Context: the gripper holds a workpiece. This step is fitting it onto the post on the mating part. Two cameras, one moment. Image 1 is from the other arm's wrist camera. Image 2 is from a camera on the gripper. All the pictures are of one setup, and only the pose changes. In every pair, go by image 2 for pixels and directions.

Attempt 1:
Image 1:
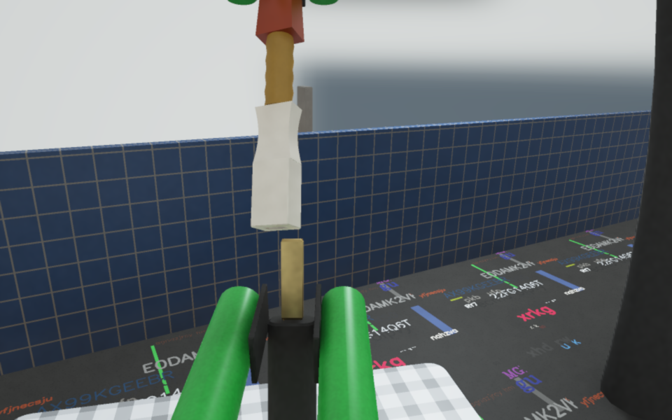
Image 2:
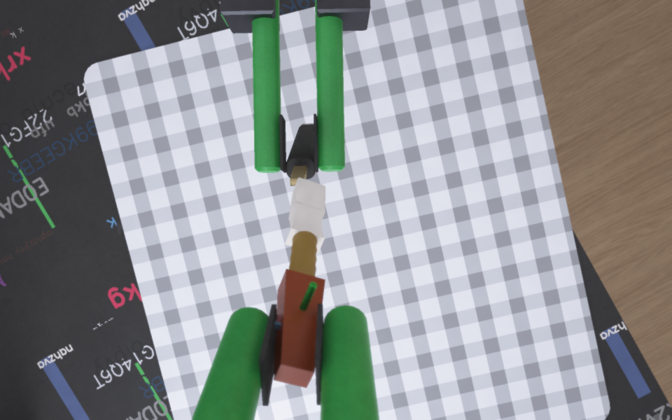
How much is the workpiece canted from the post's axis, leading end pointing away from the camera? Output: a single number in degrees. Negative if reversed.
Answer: -11.1
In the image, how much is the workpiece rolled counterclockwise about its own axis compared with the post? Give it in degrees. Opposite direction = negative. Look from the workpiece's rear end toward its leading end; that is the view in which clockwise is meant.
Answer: -21.2
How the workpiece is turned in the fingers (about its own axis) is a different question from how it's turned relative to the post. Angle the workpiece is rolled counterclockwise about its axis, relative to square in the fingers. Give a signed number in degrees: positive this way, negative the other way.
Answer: -21.2
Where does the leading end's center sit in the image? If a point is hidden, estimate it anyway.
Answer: (308, 190)
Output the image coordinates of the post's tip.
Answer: (297, 182)
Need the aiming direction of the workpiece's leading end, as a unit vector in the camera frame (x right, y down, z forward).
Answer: [0.00, -0.53, 0.85]

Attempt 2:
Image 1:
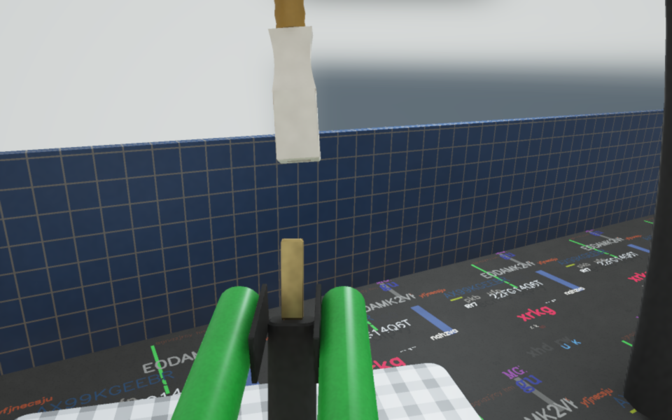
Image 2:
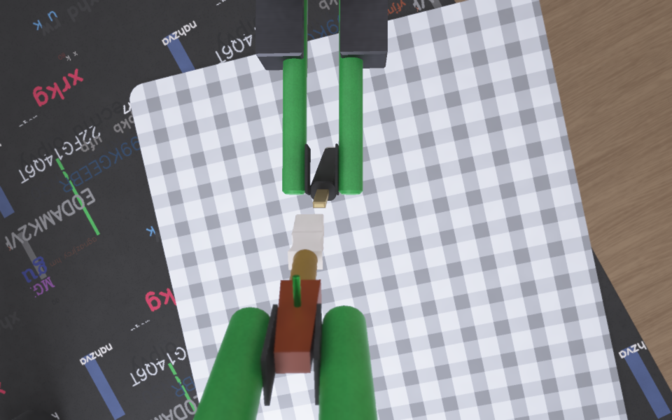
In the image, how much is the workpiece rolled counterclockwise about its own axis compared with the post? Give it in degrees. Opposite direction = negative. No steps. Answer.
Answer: -0.1
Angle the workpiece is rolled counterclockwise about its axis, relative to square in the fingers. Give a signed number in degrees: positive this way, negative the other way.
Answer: 0.0
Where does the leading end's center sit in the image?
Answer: (309, 223)
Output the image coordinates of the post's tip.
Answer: (319, 205)
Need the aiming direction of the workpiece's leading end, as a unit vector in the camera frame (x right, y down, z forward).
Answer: [0.00, -0.34, 0.94]

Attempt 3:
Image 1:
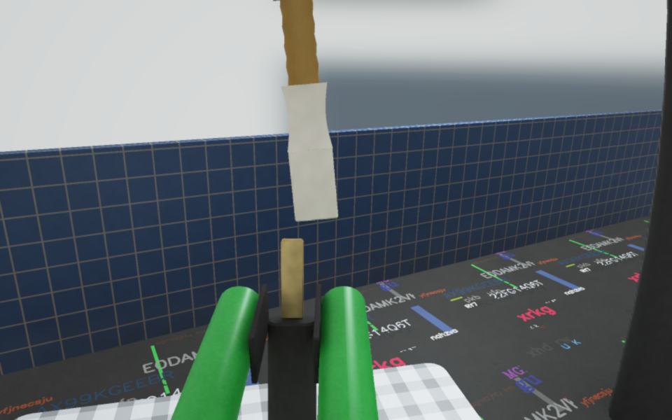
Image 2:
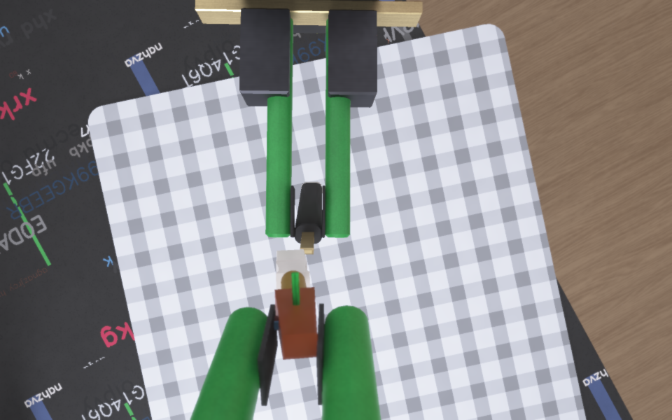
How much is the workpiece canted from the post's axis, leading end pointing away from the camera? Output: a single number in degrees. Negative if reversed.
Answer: 10.6
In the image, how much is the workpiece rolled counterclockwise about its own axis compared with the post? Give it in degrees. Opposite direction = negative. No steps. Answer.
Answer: 1.9
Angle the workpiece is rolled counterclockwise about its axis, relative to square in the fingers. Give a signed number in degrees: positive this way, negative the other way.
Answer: 0.7
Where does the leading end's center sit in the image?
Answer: (290, 259)
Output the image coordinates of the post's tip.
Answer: (306, 251)
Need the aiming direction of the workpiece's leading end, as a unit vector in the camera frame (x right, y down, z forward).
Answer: [-0.11, -0.12, 0.99]

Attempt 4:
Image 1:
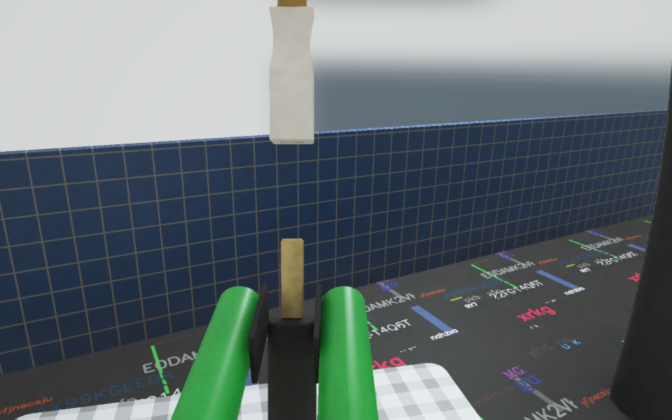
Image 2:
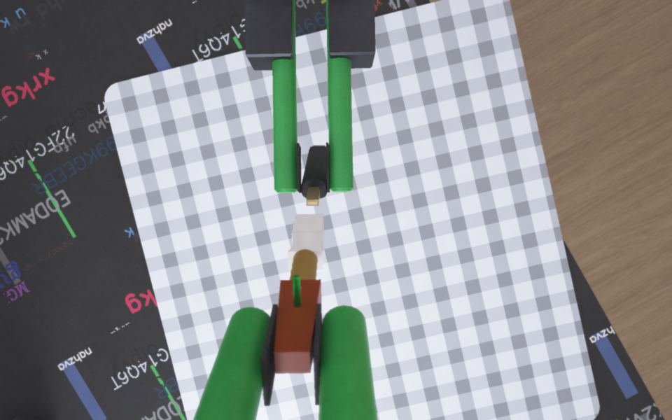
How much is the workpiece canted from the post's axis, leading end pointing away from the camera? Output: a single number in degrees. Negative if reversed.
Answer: 0.0
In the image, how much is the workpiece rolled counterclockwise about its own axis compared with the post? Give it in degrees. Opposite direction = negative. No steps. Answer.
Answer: 0.0
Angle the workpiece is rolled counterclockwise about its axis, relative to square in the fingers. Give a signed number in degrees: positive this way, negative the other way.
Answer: 0.0
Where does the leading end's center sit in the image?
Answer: (309, 223)
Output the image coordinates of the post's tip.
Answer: (312, 203)
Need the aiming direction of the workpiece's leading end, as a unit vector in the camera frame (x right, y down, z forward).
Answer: [0.00, -0.34, 0.94]
